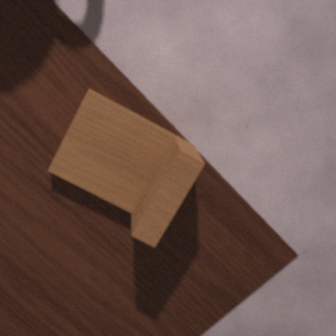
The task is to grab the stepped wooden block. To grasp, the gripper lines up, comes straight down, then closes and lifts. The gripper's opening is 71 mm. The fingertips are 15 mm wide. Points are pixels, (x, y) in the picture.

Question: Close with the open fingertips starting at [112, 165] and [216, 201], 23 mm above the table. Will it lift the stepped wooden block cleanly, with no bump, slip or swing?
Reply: Yes.
